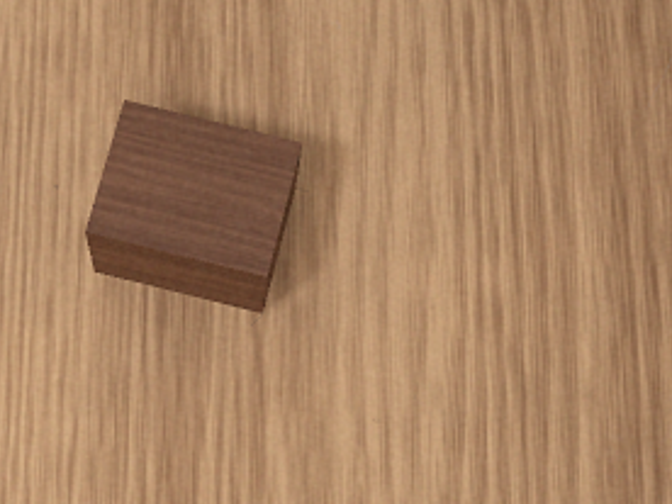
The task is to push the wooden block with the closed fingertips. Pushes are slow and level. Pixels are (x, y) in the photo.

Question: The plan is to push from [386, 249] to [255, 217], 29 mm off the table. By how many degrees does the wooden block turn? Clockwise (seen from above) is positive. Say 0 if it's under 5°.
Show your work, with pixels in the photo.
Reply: In the photo, it goes mostly left.
The center of mass is at [195, 209]. Projected to the push's height, it's at [195, 202].
The push's line passes through the center of mass.
Pushing left, through the center of mass, slides it with almost no turn.
Answer: 0
